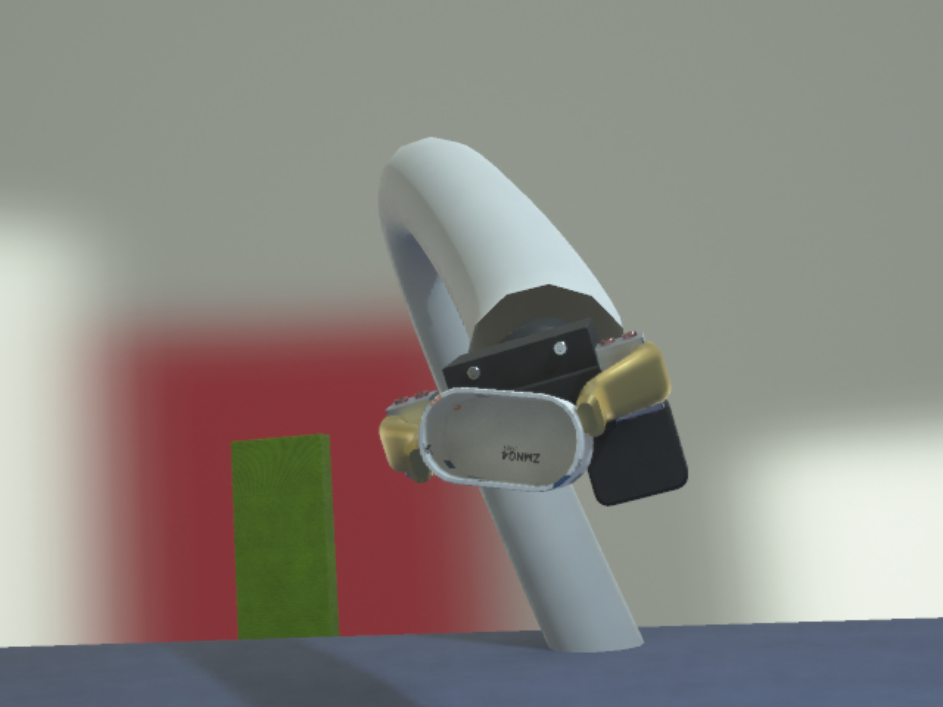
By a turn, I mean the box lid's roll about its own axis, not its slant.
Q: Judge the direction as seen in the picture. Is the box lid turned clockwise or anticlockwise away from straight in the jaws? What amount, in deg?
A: Clockwise, 20.1 degrees
